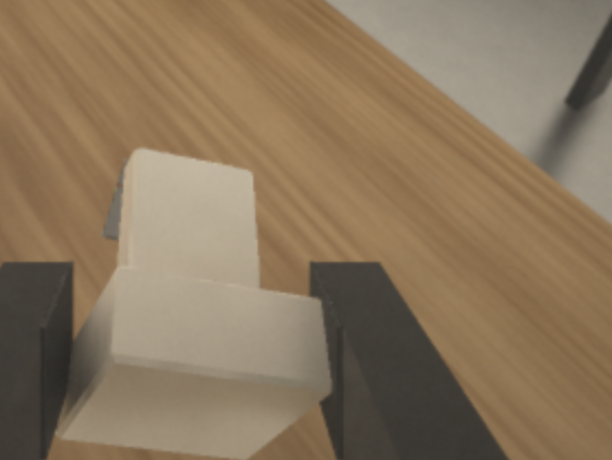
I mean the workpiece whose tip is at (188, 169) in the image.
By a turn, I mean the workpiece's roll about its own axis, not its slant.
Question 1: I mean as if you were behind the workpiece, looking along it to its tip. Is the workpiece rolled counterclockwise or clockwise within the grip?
clockwise
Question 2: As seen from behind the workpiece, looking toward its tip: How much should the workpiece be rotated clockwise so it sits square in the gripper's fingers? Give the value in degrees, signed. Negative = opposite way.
-20
